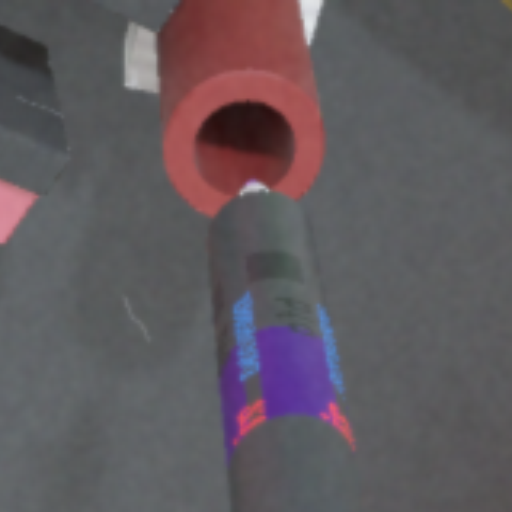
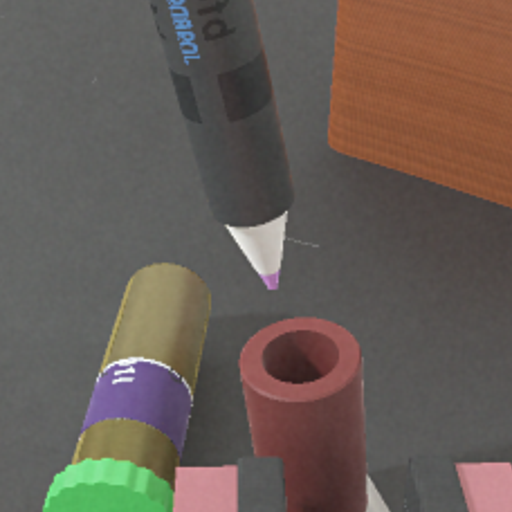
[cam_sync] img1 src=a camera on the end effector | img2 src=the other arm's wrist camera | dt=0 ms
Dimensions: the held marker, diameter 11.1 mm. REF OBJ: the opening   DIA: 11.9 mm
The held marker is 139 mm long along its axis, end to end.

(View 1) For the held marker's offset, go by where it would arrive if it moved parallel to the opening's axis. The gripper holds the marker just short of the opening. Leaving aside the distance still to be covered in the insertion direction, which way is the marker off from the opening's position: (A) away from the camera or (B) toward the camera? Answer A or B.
B

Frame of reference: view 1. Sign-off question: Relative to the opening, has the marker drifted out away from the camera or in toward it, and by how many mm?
In toward the camera, 3.2 mm

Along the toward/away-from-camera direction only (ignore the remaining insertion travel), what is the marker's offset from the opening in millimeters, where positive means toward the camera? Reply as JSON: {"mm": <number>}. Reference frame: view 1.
{"mm": 3.2}

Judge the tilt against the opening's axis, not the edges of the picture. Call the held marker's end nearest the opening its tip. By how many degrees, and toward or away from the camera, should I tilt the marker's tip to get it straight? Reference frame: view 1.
6 degrees, toward the camera.

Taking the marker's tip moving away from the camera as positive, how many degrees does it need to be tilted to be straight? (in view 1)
-6°

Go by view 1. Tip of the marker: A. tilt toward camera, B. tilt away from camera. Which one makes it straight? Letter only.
A
